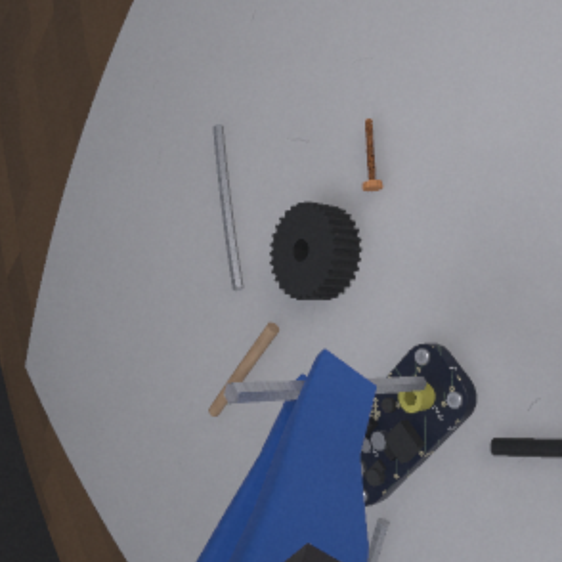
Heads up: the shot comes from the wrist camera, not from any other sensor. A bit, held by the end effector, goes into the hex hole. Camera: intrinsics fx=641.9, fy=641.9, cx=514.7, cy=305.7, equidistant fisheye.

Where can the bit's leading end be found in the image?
(420, 383)

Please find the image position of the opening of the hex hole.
(410, 398)

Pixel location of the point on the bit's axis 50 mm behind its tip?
(317, 389)

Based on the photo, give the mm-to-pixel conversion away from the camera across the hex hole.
2.5

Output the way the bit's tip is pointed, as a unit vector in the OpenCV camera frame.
[0.37, 0.07, 0.92]

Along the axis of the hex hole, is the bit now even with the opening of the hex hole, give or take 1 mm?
Yes

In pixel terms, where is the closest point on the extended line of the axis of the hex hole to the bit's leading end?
(409, 398)

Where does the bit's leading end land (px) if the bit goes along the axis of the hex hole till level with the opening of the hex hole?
(421, 383)

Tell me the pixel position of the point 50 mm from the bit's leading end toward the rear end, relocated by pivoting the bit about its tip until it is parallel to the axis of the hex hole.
(302, 401)

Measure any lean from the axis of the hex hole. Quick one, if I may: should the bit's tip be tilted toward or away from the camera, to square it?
Toward

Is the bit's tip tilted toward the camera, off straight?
No.

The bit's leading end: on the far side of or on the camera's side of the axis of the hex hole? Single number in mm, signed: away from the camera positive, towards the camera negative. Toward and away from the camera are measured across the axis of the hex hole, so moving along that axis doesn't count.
-5

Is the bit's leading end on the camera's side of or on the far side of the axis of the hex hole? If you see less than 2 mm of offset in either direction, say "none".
Camera's side

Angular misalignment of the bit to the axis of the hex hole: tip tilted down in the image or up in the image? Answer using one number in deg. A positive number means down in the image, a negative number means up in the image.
3

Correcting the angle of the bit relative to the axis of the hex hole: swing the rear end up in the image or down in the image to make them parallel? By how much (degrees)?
Down, 3 deg

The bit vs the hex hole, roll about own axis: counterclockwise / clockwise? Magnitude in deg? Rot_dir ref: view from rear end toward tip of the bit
Can't tell exactly from this view: probably between 31 deg clockwise and 5 deg counterclockwise. I'd look again from closer, or from another side.

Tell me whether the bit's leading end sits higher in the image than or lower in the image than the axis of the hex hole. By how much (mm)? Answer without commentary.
Higher, 4 mm

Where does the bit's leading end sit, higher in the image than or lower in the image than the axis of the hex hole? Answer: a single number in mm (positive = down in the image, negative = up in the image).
-4

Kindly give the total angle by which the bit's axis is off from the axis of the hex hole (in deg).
7 deg
